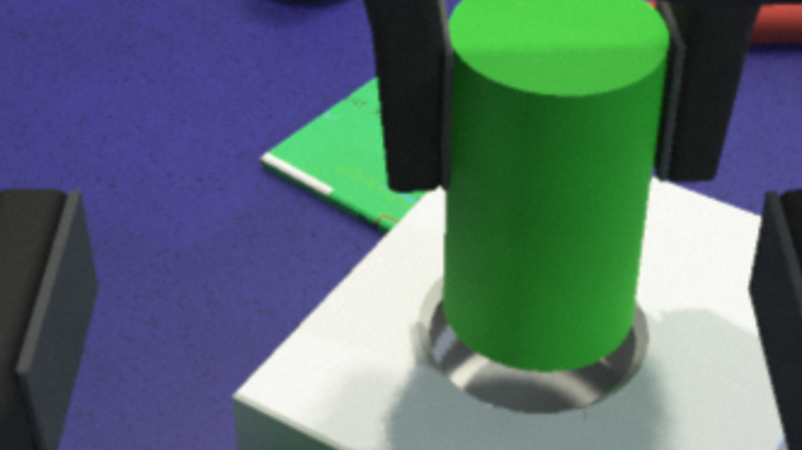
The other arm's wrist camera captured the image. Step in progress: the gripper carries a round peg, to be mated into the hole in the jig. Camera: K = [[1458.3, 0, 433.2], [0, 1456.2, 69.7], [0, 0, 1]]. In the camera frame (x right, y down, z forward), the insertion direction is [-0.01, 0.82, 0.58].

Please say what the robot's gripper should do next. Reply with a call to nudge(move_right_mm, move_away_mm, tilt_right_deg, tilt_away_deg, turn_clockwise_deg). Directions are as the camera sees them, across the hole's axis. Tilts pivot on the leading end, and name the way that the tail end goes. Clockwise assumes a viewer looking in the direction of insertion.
nudge(-0.6, -1.1, 0, 0, 0)
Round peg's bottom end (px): (538, 301)
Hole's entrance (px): (532, 325)
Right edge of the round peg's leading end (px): (634, 309)
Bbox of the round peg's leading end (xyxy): [443, 237, 634, 371]
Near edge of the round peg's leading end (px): (533, 371)
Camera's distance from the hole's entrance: 24.8 cm
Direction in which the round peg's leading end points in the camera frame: [-0.01, 0.82, 0.58]
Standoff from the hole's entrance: 0.005 m
